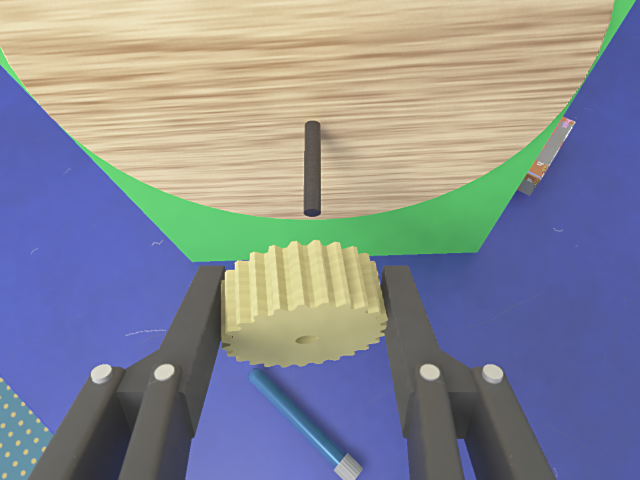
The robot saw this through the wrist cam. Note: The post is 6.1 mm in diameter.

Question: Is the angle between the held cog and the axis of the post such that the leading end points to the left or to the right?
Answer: Left

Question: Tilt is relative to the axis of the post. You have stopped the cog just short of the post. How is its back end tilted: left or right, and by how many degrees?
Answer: Right, 7°

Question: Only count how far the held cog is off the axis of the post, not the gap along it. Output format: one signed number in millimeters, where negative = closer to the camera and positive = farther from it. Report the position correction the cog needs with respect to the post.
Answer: -8.9

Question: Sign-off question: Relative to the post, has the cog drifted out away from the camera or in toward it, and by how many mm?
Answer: Out away from the camera, 8.9 mm

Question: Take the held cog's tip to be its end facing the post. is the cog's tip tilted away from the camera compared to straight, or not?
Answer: yes

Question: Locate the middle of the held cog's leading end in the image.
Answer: (300, 283)

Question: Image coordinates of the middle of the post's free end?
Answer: (312, 213)

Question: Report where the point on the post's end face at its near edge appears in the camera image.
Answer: (312, 208)

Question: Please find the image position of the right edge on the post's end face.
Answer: (321, 213)

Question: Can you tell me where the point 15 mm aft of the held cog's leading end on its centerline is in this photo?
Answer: (305, 324)

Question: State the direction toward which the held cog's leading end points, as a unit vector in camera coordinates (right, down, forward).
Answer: [-0.13, -0.83, 0.54]

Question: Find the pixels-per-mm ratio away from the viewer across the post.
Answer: 1.3

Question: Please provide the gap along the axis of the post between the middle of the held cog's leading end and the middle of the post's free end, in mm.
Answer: 22.7

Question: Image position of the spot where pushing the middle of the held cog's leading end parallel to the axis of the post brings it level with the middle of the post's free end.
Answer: (301, 224)

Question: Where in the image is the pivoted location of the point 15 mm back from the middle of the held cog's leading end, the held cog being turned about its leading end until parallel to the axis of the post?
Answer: (299, 326)
